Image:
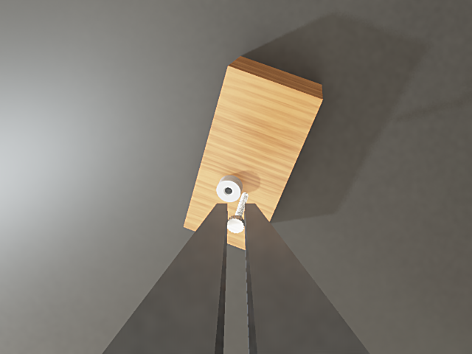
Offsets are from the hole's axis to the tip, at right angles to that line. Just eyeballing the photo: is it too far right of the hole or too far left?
It's too far right.

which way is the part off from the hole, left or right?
right

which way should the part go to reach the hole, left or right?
left

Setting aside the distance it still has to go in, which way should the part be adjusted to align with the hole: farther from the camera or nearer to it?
Farther

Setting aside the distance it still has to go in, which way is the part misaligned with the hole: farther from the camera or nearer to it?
Nearer
